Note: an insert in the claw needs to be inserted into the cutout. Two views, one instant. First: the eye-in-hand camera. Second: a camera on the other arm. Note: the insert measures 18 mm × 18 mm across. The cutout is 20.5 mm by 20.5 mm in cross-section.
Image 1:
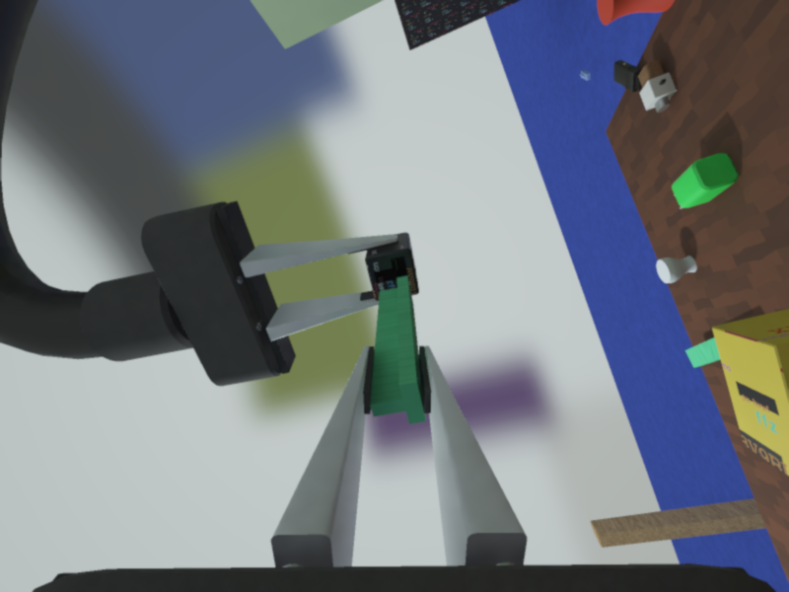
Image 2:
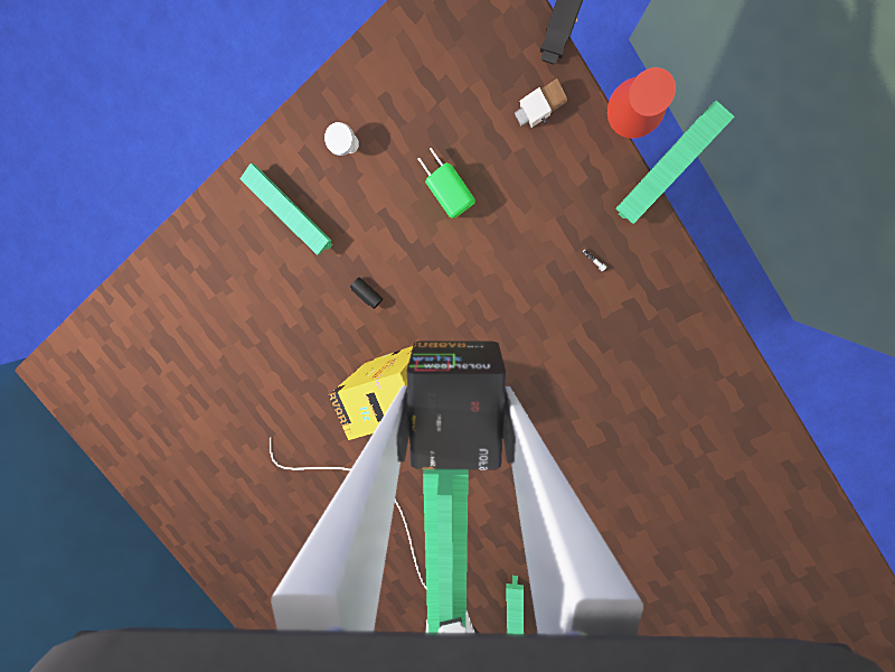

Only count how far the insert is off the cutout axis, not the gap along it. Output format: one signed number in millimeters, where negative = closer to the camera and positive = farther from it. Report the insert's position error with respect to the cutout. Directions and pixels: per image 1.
5.2
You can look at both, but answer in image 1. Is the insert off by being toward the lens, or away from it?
Away from the lens, 5.2 mm.
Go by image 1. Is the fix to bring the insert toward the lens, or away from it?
Toward the lens, 5.2 mm.
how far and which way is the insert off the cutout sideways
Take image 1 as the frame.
2.6 mm right
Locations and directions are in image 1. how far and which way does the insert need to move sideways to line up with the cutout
2.6 mm left
